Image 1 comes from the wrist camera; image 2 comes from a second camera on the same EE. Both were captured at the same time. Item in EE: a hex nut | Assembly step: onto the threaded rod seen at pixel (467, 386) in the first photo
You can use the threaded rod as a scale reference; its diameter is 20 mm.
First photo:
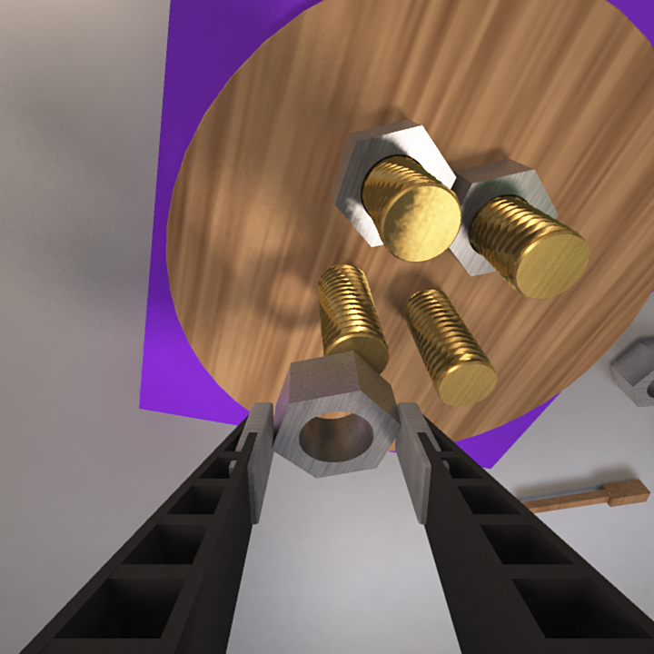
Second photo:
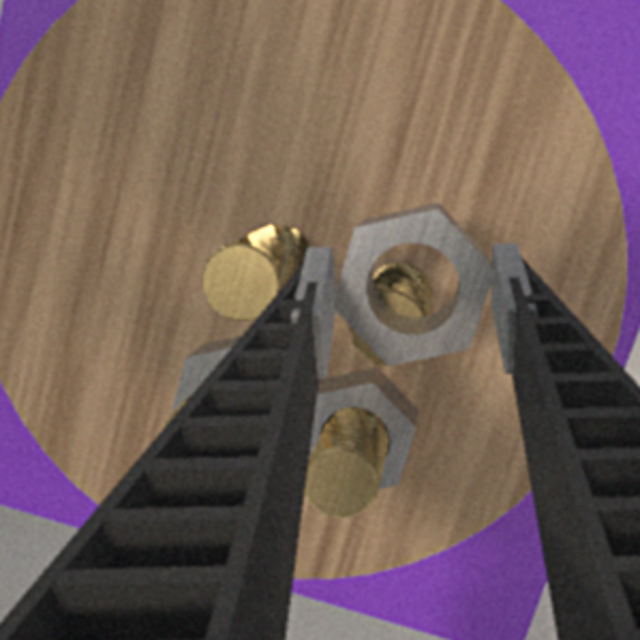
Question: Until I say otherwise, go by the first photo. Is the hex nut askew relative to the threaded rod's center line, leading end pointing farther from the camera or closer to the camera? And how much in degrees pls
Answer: 1 degree farther

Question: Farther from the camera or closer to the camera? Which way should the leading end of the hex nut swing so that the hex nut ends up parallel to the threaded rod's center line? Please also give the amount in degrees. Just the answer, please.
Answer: 1 degree closer

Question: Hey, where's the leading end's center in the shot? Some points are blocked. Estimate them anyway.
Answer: [332, 395]

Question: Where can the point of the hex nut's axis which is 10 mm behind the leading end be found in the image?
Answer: [334, 419]

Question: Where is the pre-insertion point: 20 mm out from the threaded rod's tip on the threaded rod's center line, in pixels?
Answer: [494, 436]

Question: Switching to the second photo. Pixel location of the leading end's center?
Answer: [415, 275]

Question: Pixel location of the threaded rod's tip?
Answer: [240, 283]

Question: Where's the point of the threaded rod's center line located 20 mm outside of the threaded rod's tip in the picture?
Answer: [216, 298]

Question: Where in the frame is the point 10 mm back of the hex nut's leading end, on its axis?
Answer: [414, 283]

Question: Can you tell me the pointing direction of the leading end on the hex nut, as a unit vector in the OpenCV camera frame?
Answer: [0.03, -0.20, 0.98]

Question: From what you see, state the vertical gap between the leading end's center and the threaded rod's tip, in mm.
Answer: 0.5

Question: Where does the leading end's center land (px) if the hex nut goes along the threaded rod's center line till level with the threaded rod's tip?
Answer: [415, 275]

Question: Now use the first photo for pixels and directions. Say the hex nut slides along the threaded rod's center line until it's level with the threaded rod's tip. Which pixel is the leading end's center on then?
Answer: [332, 394]
